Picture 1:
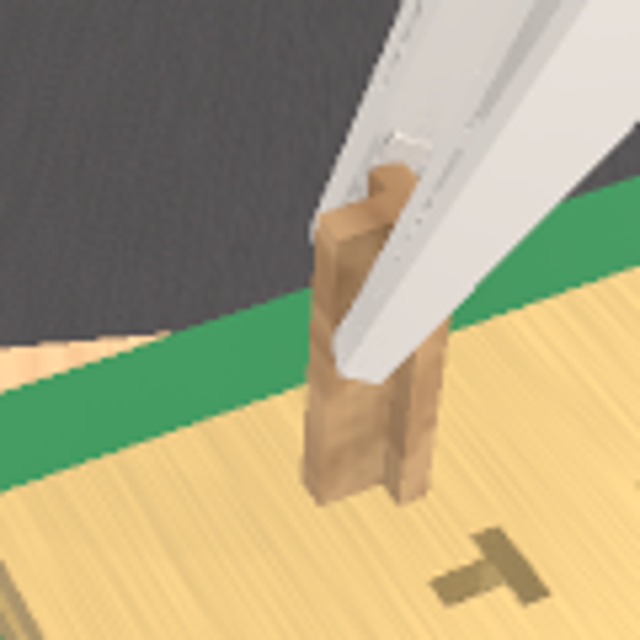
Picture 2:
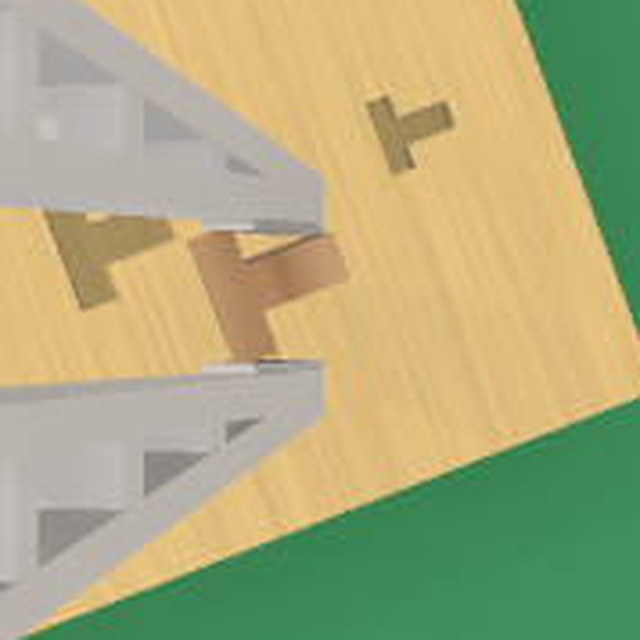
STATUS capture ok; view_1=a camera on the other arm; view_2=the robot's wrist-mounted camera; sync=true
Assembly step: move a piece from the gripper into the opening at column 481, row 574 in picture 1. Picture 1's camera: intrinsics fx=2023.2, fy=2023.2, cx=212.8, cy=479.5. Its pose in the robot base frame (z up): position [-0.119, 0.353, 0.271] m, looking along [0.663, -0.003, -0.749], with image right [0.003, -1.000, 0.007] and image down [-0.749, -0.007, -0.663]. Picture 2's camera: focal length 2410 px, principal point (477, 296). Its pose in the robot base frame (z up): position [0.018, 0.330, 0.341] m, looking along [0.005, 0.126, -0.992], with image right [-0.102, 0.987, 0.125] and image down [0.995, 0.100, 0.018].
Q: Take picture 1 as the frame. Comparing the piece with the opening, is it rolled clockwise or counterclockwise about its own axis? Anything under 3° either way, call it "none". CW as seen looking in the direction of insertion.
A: none
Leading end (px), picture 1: (355, 477)
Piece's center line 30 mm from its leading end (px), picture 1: (375, 261)
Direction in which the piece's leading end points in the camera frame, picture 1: [-0.01, 0.66, 0.75]
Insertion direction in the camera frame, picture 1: [-0.01, 0.66, 0.75]
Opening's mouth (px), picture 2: (114, 238)
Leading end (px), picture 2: (261, 275)
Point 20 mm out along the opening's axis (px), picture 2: (109, 237)
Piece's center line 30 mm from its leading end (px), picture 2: (275, 278)
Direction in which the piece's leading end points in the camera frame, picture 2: [-0.12, -0.02, 0.99]
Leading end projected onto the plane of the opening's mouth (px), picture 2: (256, 274)
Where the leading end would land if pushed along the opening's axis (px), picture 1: (348, 559)
